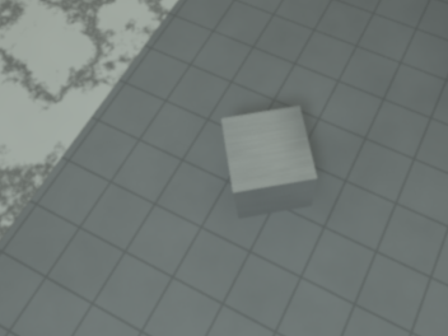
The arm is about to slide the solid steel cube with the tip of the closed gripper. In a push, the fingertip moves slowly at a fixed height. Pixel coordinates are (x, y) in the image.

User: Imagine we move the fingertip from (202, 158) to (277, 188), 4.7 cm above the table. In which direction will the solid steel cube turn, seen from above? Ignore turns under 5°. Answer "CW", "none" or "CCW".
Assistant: CCW
